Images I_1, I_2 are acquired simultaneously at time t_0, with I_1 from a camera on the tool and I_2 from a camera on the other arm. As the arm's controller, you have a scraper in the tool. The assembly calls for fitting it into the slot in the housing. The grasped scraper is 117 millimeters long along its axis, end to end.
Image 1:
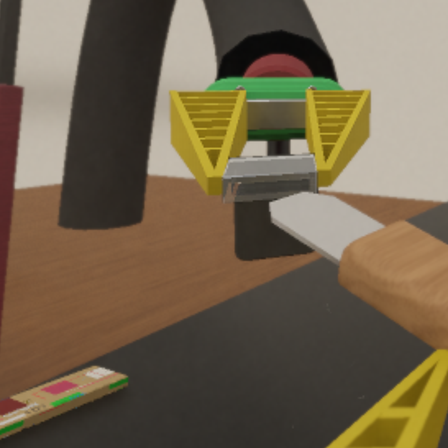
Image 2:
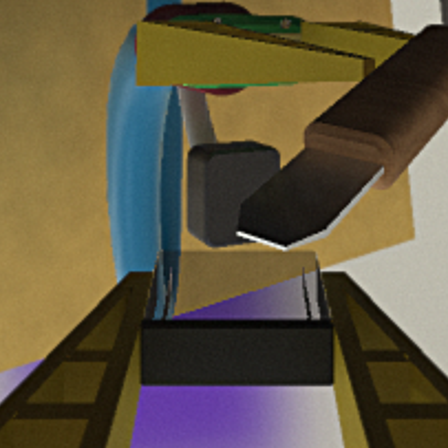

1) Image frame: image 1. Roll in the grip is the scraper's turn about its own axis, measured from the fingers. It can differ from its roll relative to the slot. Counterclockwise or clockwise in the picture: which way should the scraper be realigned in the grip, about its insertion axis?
counterclockwise

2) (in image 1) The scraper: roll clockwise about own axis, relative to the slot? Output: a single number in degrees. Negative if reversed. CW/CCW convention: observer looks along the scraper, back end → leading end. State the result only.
2

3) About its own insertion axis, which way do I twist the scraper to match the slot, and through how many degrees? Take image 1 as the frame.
Counterclockwise, through 2 degrees.

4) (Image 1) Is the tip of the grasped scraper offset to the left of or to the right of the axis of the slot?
Right

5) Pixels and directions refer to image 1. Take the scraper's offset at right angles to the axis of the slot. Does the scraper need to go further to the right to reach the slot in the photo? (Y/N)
N

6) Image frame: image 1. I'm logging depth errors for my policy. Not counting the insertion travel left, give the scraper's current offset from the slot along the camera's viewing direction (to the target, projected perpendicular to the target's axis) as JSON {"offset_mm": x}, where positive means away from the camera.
{"offset_mm": -1.8}

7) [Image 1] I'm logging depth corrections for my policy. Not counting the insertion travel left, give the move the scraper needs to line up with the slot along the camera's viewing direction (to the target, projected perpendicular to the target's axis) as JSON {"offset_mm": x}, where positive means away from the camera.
{"offset_mm": 1.8}

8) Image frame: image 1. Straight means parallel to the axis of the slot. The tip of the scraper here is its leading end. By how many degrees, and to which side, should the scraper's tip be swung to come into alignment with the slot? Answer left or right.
35 degrees, right

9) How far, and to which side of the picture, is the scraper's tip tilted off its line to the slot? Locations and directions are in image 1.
35° to the left

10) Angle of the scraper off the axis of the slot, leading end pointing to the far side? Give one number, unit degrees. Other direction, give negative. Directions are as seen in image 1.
-12

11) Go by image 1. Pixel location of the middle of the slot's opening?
[271, 187]

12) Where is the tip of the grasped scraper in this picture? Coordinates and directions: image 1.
[287, 198]

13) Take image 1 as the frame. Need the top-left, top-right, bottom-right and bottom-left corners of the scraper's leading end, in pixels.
[269, 202], [304, 191], [303, 194], [269, 204]

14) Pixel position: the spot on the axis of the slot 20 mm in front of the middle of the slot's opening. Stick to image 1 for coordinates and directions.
[269, 207]

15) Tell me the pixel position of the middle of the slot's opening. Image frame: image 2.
[237, 274]

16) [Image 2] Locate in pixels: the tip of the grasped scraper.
[260, 240]

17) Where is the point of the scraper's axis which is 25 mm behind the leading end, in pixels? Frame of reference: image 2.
[321, 181]

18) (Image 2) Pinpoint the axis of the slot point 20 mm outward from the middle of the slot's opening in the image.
[237, 228]

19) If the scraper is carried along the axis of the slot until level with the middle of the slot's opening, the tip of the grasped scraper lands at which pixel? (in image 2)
[263, 283]

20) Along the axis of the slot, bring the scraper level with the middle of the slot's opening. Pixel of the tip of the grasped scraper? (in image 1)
[287, 181]
